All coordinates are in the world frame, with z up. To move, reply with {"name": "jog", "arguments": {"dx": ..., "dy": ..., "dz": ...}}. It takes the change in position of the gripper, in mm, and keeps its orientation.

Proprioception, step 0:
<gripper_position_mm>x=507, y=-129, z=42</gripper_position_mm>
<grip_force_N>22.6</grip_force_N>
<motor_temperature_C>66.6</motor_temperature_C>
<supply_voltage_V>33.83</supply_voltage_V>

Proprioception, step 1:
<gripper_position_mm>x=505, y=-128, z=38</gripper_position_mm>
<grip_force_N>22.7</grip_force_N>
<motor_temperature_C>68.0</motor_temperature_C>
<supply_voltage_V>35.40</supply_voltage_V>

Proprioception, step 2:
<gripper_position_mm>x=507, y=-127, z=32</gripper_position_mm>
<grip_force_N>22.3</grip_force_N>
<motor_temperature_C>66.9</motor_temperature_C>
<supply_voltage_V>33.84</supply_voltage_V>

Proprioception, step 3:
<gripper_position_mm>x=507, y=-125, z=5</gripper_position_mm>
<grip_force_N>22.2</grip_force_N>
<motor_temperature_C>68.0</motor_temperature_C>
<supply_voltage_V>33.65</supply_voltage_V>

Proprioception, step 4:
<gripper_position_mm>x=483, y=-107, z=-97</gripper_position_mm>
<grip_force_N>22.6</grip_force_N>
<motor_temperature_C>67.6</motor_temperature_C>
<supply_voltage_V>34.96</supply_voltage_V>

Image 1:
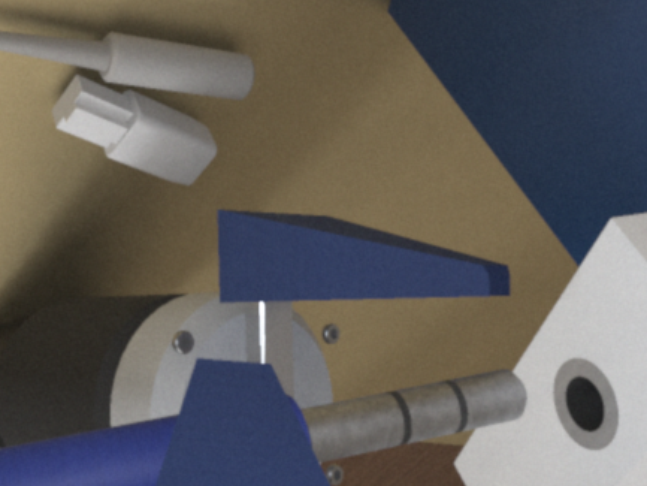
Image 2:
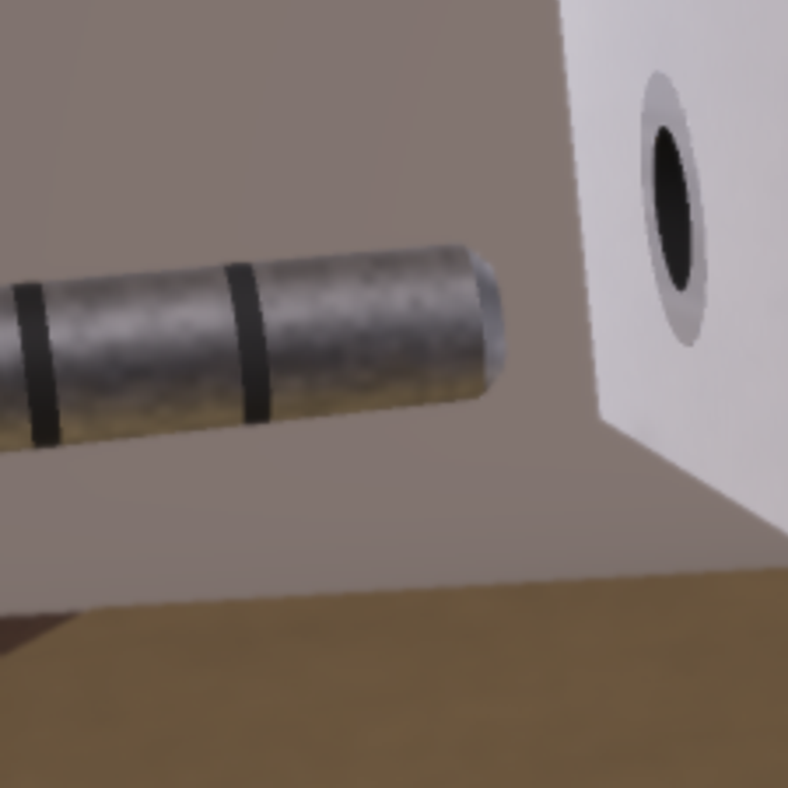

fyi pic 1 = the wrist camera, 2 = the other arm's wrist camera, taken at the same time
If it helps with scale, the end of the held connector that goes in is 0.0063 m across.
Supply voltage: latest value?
34.96 V

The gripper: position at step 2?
x=507, y=-127, z=32

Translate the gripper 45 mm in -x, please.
{"name": "jog", "arguments": {"dx": -45, "dy": 0, "dz": 0}}
